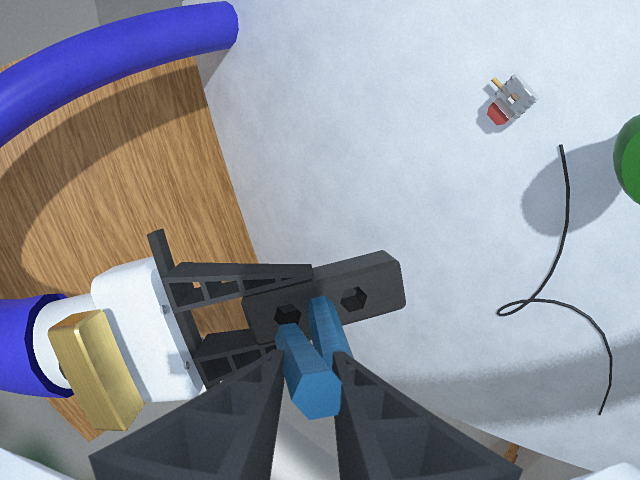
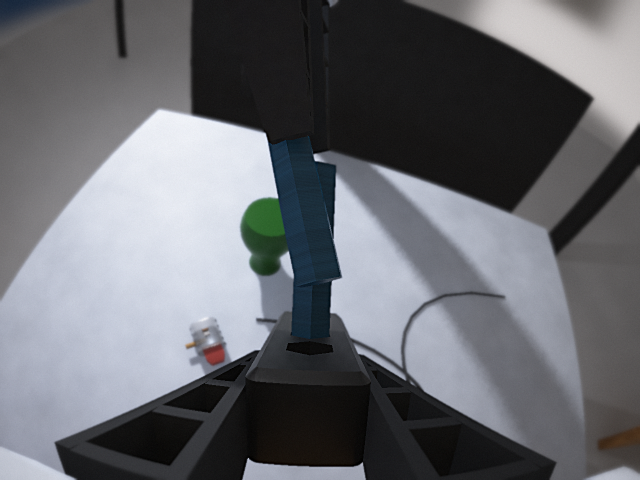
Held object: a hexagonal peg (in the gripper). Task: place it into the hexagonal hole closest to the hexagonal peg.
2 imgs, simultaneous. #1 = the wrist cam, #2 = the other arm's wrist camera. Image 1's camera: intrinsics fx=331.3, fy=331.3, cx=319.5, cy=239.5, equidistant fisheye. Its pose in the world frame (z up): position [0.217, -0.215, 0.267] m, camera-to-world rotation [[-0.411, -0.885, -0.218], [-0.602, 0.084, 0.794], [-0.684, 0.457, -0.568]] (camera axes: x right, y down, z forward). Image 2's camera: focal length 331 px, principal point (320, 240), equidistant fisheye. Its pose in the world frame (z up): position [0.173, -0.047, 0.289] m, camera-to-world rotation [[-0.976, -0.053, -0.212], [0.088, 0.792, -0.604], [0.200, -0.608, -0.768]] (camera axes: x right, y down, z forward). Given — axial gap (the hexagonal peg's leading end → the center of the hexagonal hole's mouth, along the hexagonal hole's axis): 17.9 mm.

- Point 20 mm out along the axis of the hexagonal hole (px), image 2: (312, 273)
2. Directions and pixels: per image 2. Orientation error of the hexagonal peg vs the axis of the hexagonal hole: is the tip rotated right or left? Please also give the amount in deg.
Right, 15°
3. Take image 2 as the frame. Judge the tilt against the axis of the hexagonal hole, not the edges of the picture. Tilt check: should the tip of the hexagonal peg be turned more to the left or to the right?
left
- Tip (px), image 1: (289, 336)
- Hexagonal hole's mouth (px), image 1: (287, 316)
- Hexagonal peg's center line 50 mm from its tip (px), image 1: (305, 368)
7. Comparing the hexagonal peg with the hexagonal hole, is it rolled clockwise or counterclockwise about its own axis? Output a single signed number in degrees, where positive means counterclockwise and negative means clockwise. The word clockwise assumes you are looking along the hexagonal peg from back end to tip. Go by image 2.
-8
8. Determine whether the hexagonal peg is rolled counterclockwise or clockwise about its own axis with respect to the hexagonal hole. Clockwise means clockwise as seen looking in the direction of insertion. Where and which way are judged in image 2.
Clockwise
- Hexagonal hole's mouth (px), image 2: (309, 347)
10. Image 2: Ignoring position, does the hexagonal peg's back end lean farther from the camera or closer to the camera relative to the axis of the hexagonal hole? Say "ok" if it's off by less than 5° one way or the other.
Farther
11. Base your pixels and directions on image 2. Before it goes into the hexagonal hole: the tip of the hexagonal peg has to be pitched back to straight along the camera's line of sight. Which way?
Away from the lens
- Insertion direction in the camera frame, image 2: [-0.04, 1.00, -0.05]
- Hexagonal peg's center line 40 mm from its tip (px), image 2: (290, 147)
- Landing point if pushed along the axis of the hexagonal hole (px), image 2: (317, 347)
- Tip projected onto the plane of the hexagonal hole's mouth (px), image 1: (288, 319)
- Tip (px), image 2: (320, 282)
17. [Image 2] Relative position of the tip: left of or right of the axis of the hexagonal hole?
Right
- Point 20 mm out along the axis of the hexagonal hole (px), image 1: (288, 335)
